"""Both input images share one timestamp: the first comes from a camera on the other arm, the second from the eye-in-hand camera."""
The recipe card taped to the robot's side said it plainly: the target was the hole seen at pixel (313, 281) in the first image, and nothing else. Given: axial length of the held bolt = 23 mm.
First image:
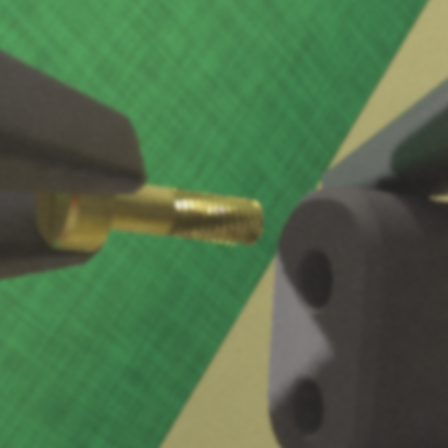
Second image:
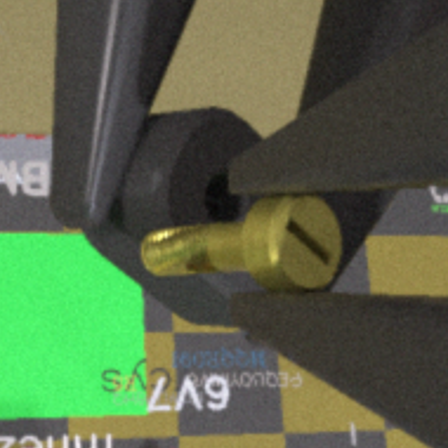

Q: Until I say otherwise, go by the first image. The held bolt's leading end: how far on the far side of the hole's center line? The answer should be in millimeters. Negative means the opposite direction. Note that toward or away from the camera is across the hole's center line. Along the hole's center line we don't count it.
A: 10.9

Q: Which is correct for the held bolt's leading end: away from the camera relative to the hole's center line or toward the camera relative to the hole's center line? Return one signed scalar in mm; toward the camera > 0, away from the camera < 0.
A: -10.9

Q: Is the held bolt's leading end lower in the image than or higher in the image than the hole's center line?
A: Higher

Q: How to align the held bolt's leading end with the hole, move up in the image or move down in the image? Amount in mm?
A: 5.6 mm down

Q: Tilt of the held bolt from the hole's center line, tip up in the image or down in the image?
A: Down

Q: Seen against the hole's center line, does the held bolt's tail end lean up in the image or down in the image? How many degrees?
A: 1.7° up

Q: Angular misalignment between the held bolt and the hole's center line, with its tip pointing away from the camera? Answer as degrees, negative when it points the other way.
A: 2.5

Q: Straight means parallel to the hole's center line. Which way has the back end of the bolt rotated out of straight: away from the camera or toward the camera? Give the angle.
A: Toward the camera, 2.5°
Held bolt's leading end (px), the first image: (251, 223)
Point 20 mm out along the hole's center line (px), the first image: (132, 271)
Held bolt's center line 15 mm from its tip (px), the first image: (126, 206)
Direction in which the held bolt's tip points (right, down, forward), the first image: [0.76, -0.01, 0.65]
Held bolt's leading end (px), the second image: (158, 252)
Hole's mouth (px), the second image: (227, 199)
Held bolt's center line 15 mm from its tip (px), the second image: (253, 245)
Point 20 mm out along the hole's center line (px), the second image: (357, 194)
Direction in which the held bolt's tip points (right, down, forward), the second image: [-0.69, 0.01, 0.72]
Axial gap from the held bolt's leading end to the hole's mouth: 1.2 mm
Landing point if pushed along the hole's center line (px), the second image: (151, 252)
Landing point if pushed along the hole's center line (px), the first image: (261, 224)
